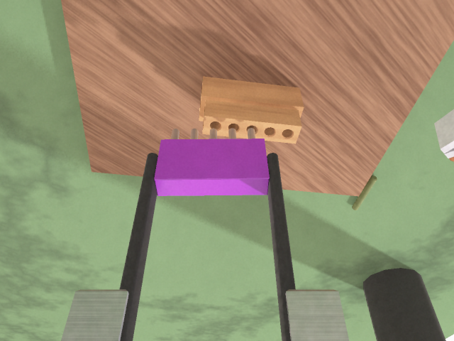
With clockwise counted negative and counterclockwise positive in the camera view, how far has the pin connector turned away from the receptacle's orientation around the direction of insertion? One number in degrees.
+7.8°
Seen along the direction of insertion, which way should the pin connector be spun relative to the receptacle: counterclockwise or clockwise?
It should be spun clockwise.
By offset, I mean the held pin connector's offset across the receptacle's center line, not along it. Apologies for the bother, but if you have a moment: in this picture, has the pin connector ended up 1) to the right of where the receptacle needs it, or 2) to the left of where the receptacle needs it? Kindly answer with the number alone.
2
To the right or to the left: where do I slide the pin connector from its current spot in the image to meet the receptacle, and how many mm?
To the right, 16.5 mm
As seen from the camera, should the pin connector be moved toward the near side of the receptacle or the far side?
far
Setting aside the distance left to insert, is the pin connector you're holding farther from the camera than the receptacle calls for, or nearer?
Nearer
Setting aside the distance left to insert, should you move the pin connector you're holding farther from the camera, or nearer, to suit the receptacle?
Farther
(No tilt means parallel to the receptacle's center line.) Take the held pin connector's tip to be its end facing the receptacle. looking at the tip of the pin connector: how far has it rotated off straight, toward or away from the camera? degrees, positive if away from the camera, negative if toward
+2.0°
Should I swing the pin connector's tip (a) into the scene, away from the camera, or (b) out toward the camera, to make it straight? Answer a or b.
b
